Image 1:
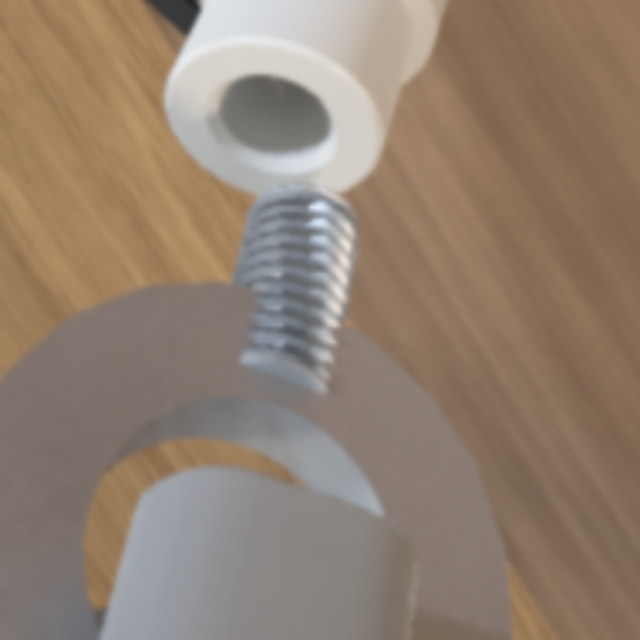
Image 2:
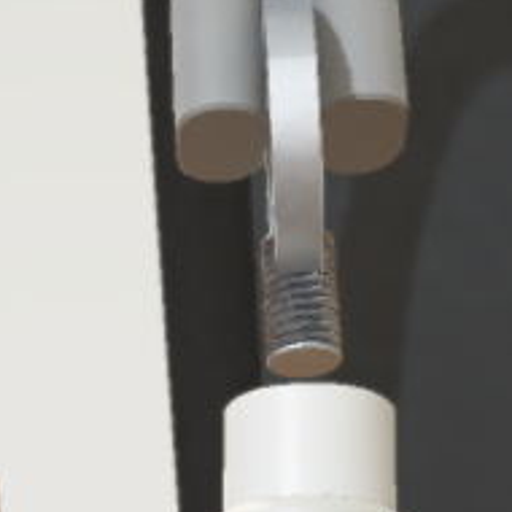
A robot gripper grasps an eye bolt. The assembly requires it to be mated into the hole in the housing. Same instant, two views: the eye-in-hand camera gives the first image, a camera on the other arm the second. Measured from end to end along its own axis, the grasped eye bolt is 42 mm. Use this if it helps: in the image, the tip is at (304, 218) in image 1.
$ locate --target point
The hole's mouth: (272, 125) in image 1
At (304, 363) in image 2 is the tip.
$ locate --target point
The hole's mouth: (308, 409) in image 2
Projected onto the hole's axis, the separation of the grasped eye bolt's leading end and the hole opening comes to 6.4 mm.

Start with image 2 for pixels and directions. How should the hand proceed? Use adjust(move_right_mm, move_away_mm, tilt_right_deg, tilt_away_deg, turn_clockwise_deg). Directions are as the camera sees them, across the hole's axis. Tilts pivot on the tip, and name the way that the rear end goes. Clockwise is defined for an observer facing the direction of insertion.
adjust(0.4, -4.6, 3, -5, 0)
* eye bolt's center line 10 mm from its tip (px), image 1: (279, 341)
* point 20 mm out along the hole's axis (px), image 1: (178, 360)
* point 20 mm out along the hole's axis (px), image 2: (308, 222)
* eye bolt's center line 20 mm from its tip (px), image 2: (293, 194)
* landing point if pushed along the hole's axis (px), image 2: (304, 422)
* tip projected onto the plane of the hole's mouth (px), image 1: (328, 150)
